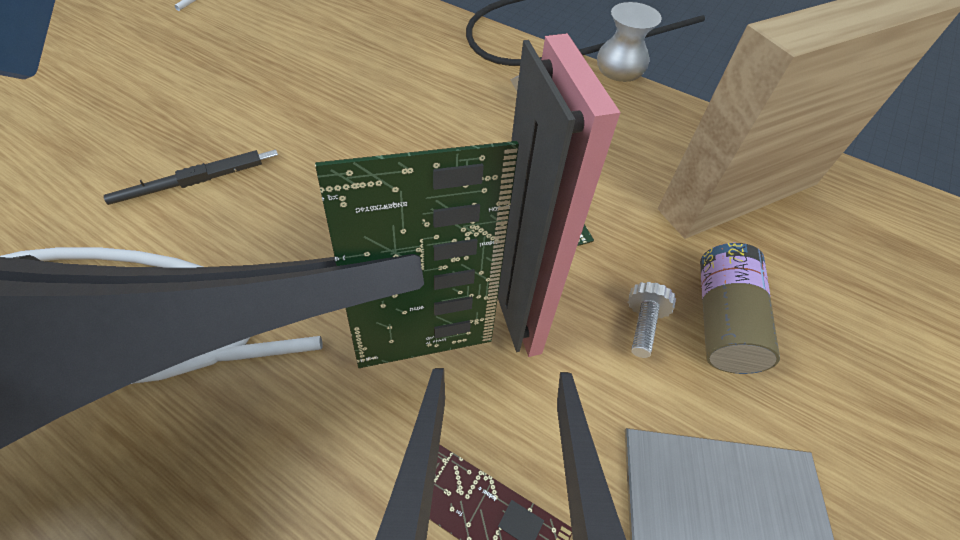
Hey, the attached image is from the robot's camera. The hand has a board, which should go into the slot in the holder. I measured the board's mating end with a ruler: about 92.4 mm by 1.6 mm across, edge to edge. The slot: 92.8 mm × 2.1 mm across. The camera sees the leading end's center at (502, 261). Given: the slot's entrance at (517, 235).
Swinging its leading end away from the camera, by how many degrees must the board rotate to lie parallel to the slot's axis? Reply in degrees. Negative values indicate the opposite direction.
-3
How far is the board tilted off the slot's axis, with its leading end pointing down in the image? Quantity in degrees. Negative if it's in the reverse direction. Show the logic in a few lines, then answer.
Leading end at (502, 261)
20 mm back along its center line: (444, 270)
If it were straight, that would be at (444, 272)
The difference has a component of 2.0 px up in the image
At about 3.03 px/mm, that's 2.0 / 3.03 = 0.7 mm
Its back end leans asin(0.7 / 20) = 2° that way, so its leading end points down in the image
=> +2
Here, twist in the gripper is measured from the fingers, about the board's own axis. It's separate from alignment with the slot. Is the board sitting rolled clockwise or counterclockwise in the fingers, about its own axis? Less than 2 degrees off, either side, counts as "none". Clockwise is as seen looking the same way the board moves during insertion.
Clockwise
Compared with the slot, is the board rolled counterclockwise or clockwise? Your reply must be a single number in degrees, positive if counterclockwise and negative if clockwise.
+7
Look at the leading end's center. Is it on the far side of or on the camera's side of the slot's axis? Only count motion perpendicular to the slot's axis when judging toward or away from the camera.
Far side
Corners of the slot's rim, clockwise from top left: (534, 125), (536, 130), (507, 307), (505, 302)
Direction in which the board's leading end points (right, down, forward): [0.96, -0.16, 0.23]
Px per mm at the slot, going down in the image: 3.0
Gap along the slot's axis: 6.2 mm
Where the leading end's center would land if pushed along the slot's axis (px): (519, 257)
